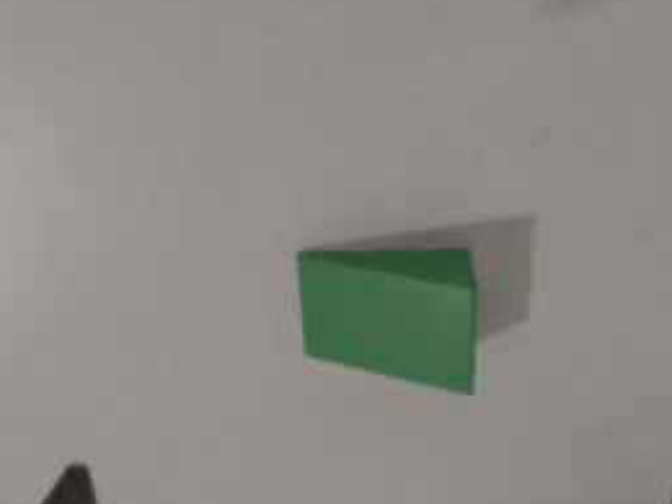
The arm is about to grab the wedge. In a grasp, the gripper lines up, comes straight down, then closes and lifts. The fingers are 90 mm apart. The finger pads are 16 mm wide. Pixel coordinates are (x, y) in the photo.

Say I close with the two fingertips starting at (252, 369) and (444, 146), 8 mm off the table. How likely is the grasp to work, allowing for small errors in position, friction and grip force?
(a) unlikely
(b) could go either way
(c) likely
a
